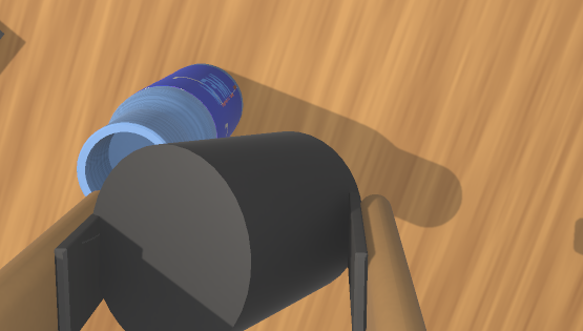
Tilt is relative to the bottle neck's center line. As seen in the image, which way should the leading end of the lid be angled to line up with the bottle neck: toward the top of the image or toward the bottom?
top

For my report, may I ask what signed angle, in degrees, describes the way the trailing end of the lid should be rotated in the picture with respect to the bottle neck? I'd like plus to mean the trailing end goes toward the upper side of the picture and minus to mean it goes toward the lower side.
-8°

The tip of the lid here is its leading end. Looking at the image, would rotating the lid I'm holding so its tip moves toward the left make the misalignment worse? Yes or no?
No

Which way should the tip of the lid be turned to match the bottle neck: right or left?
Left

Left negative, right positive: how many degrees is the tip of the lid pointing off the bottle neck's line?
28°

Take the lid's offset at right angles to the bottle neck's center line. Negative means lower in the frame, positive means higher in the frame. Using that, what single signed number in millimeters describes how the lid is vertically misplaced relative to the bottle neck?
+2.9 mm

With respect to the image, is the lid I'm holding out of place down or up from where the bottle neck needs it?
up

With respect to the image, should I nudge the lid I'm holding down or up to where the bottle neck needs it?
down

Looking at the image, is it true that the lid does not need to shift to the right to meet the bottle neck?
Yes

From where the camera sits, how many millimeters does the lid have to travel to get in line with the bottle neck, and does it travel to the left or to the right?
37.5 mm, to the left
